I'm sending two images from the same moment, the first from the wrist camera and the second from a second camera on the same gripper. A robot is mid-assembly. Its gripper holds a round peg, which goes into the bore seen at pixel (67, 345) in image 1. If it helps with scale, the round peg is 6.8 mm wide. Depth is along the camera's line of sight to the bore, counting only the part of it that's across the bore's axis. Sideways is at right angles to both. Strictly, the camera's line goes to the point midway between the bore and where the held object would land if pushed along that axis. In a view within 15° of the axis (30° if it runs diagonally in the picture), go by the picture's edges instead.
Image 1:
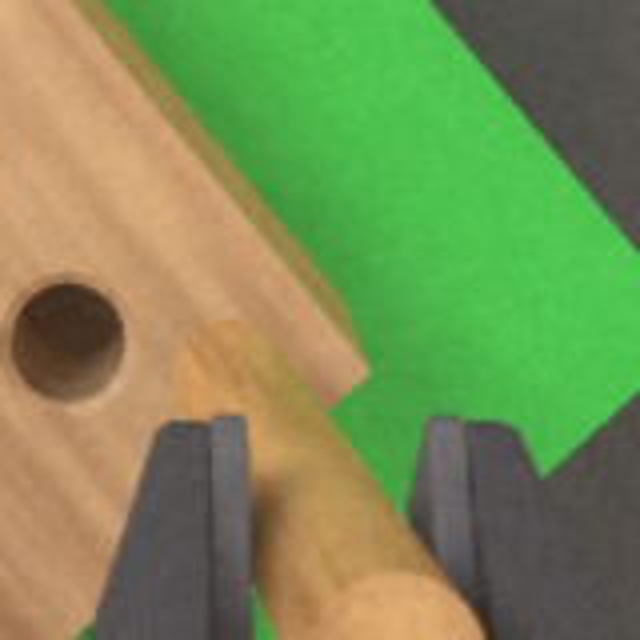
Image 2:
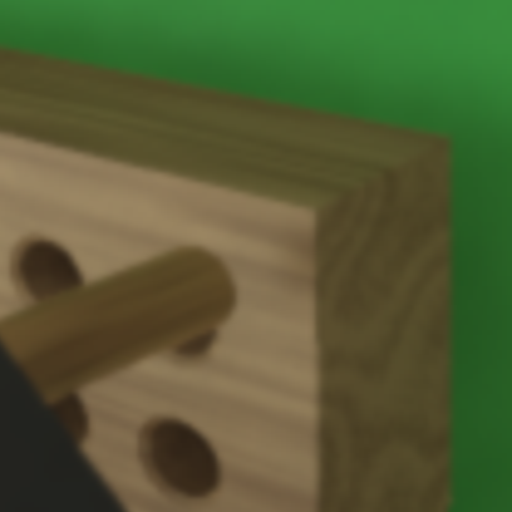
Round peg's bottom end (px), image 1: (229, 381)
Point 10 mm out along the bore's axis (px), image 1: (60, 386)
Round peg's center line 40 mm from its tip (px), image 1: (342, 579)
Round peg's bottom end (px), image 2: (197, 286)
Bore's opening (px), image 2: (174, 319)
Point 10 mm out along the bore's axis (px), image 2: (104, 359)
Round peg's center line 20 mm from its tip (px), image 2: (45, 351)
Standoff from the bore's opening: 6 mm
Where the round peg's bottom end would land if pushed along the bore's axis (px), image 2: (243, 261)
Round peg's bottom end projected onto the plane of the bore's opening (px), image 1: (226, 355)
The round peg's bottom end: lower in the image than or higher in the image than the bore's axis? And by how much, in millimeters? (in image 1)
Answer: Lower, 1 mm
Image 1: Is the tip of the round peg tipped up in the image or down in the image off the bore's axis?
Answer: Down
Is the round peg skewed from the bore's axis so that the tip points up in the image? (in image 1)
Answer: No
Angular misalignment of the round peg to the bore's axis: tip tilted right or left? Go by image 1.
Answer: Left
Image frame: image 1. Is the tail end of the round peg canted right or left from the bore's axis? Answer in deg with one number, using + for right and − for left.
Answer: 5
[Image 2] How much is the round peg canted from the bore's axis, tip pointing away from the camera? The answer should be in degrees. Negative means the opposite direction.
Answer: 4
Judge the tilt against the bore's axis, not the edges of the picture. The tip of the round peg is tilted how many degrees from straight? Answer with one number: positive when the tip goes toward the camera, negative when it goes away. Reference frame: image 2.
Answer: -4°
